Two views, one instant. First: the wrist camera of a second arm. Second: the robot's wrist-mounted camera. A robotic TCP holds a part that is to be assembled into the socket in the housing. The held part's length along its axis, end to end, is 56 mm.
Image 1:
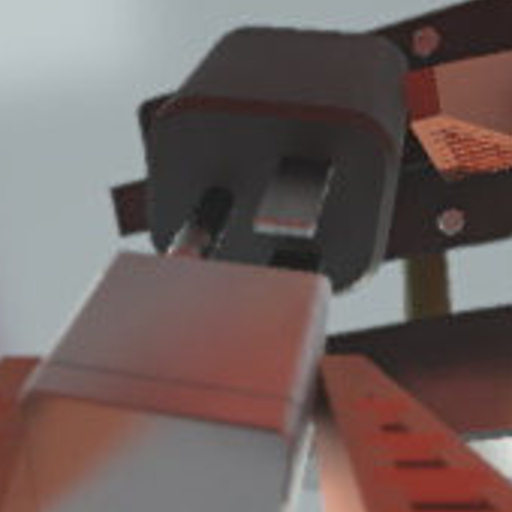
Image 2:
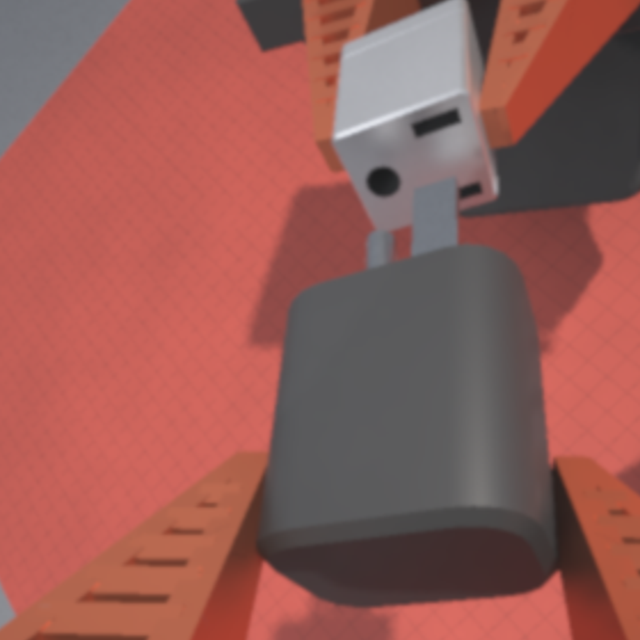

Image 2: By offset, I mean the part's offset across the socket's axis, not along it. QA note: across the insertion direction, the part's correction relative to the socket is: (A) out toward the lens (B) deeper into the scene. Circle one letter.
A
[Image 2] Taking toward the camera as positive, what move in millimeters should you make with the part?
2.0 mm
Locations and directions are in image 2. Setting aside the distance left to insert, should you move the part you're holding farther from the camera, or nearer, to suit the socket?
Nearer
